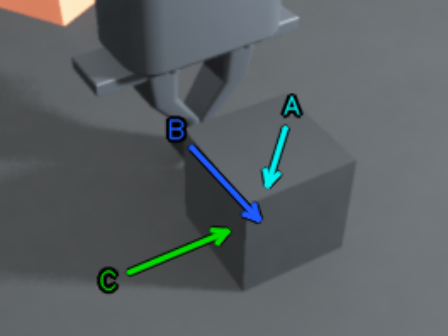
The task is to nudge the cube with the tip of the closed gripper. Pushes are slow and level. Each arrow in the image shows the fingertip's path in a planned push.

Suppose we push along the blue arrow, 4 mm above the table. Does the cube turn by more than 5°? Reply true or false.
false
